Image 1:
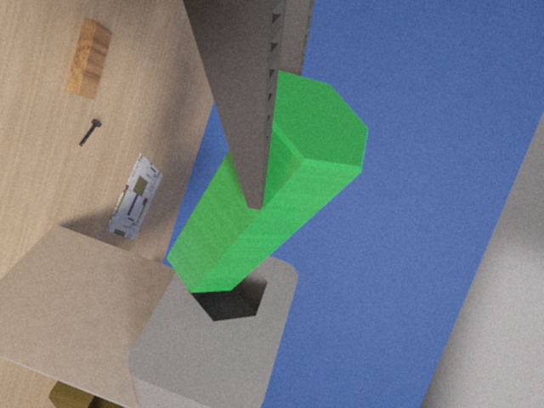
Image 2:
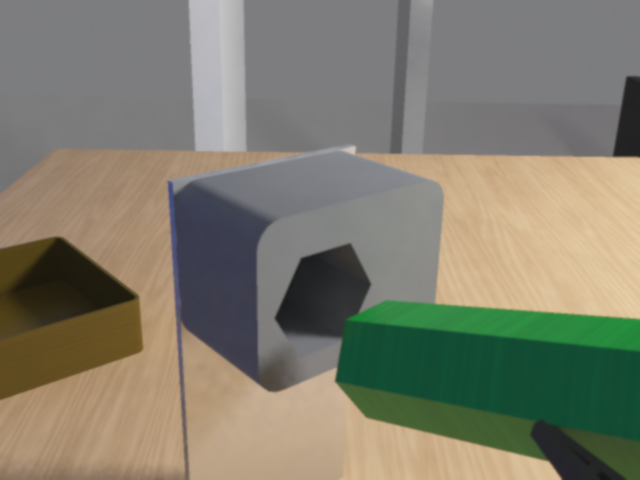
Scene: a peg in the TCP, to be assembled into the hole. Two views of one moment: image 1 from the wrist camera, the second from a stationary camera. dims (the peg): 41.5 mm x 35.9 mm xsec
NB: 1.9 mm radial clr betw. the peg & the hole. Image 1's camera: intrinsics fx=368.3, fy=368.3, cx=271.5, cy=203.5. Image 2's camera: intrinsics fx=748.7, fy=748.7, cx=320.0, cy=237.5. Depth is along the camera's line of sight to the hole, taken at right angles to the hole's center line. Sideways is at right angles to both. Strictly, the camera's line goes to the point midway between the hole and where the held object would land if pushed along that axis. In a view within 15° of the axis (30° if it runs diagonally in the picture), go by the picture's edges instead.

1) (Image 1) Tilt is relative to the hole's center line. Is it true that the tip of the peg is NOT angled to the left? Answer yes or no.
no

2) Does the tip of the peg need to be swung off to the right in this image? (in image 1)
Yes.

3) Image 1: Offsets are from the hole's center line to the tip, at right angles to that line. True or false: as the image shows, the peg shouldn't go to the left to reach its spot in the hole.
True

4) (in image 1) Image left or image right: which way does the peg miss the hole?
Image left

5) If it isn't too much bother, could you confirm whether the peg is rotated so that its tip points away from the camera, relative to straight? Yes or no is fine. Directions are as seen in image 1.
Yes

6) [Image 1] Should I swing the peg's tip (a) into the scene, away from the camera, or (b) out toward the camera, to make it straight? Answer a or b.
b

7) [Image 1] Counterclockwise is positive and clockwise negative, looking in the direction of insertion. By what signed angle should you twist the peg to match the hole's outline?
-2°
